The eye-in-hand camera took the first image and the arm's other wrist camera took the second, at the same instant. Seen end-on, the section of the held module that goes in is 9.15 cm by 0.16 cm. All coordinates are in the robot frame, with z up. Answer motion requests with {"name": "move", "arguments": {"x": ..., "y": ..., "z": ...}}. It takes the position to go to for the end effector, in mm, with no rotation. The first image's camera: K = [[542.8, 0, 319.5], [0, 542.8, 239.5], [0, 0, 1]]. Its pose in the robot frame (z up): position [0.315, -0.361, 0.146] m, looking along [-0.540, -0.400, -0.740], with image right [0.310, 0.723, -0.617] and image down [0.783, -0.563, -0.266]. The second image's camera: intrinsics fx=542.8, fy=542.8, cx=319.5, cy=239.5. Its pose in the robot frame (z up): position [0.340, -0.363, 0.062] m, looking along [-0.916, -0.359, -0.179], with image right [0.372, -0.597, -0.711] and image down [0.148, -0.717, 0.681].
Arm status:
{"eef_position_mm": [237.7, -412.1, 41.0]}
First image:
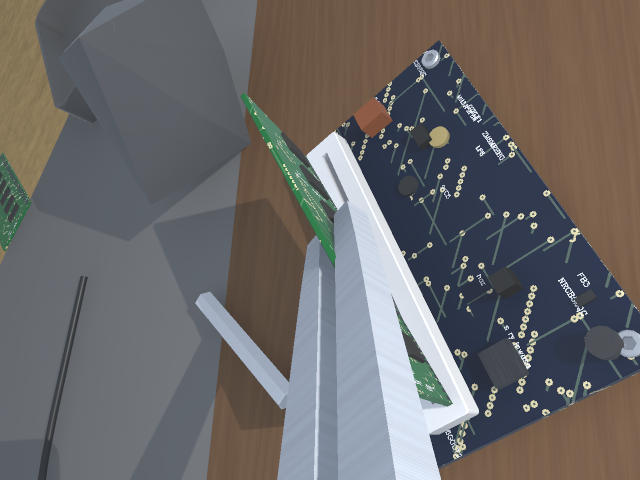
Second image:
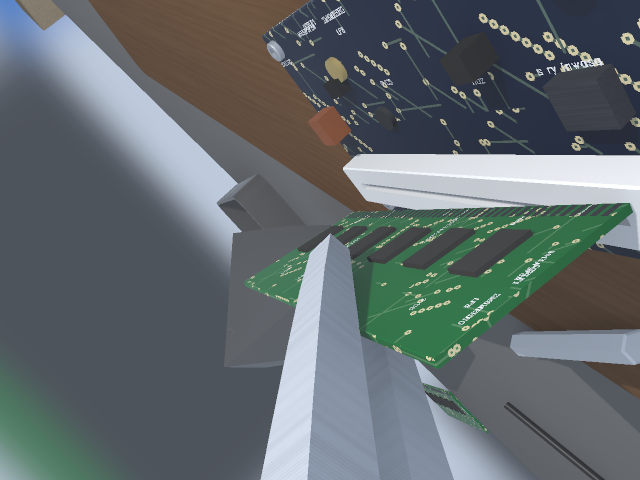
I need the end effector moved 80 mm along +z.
{"name": "move", "arguments": {"x": 237.7, "y": -412.1, "z": 121.0}}
